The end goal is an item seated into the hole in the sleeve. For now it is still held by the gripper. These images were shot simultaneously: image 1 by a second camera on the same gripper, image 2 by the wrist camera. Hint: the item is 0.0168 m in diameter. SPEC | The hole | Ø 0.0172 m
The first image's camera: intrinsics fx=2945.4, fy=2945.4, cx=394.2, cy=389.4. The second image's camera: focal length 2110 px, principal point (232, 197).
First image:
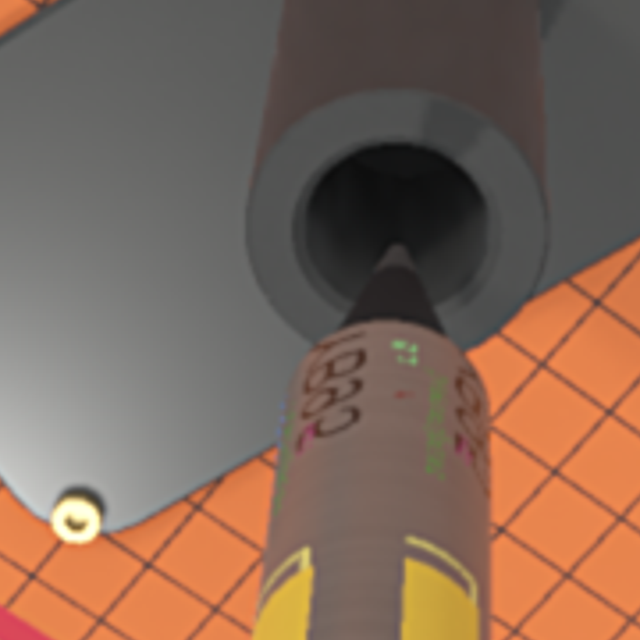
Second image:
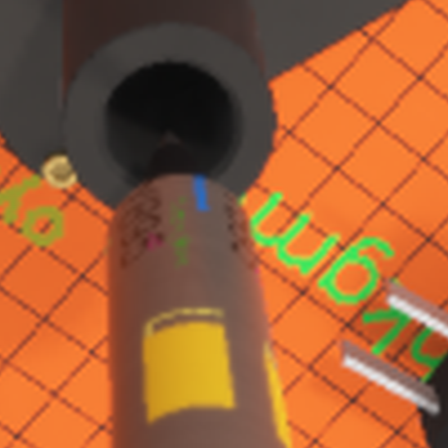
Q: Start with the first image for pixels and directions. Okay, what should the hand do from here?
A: It's lined up and straight, so slide it straight in.
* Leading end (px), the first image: (397, 253)
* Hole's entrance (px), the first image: (396, 233)
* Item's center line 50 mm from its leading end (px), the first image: (379, 529)
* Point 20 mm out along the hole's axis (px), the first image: (390, 329)
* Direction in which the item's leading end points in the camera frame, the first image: [0.03, -0.45, 0.89]
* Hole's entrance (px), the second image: (169, 127)
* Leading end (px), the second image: (169, 138)
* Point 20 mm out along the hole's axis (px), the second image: (175, 188)
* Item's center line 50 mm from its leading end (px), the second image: (187, 316)
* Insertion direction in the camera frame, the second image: [-0.07, -0.40, 0.91]
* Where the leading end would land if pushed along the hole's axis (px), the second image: (167, 126)
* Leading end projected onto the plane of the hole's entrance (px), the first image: (398, 234)
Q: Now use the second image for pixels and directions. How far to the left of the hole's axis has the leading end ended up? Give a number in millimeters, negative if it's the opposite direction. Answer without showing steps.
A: +0.2
